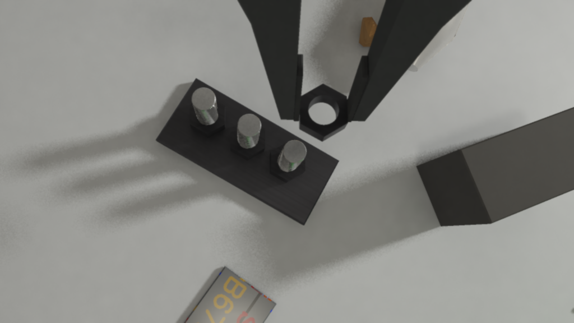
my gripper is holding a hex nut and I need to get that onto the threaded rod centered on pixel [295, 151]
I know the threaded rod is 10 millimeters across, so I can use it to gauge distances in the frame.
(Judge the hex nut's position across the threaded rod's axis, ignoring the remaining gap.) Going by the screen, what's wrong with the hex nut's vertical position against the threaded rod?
It's high
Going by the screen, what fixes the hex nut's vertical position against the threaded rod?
Bring it lower
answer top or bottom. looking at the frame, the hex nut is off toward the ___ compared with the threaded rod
top
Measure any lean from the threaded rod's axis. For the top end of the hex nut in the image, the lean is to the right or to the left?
left
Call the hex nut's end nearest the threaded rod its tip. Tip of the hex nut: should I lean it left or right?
Left.
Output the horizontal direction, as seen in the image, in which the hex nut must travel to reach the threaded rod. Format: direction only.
left
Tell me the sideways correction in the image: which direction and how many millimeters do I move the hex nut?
Left, 5.8 mm
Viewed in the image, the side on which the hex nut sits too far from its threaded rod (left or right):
Right
